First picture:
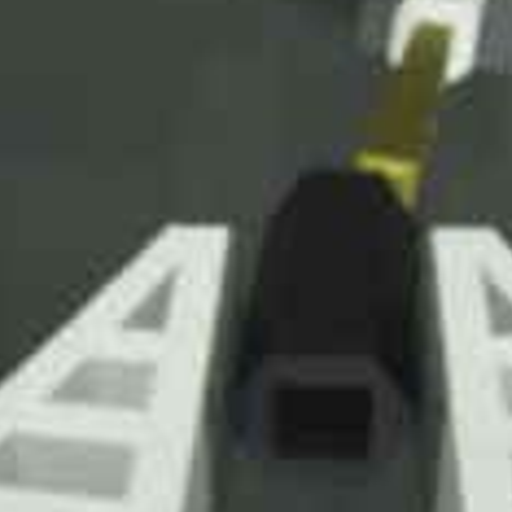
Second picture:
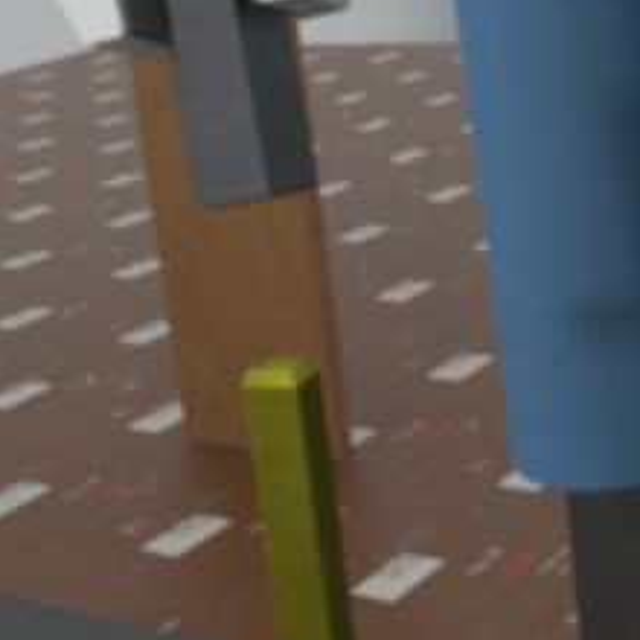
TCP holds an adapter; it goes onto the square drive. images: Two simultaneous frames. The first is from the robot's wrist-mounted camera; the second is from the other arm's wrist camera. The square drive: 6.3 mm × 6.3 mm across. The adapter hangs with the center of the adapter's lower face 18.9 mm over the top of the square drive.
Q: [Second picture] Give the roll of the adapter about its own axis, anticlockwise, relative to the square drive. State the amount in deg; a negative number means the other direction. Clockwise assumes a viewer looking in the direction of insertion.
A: 8

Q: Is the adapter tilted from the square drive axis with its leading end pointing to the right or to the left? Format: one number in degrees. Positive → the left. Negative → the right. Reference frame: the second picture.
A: -3

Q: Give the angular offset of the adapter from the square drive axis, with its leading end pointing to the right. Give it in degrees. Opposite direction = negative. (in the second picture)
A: 3

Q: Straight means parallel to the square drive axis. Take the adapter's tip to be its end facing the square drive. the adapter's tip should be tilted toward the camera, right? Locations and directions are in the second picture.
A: no

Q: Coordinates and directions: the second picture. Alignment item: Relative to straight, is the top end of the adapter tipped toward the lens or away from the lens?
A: The top end is tipped 9° away from the lens.

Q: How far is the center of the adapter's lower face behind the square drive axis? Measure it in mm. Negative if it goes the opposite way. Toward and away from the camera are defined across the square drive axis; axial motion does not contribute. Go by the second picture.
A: -3.7

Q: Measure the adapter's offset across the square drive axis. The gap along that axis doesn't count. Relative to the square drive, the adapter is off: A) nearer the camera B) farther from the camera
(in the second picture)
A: A

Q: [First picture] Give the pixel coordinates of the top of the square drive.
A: (380, 191)

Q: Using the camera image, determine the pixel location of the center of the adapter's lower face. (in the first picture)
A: (342, 223)

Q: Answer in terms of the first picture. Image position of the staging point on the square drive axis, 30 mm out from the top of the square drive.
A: (337, 309)

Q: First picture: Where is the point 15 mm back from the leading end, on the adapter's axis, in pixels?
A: (333, 312)

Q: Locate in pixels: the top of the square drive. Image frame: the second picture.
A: (280, 364)

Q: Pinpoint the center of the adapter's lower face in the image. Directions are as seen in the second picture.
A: (257, 197)

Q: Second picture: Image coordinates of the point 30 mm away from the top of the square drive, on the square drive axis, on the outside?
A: (242, 83)

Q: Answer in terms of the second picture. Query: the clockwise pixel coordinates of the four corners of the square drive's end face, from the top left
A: (247, 372), (268, 356), (313, 356), (292, 373)

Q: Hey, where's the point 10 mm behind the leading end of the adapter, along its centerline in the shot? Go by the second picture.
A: (239, 98)

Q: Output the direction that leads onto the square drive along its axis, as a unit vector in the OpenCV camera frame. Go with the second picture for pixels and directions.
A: [0.12, 0.97, 0.23]

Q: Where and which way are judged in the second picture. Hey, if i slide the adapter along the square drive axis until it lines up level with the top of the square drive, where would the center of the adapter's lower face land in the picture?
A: (281, 375)

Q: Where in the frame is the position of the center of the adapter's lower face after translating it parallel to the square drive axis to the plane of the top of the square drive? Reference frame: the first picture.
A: (369, 159)
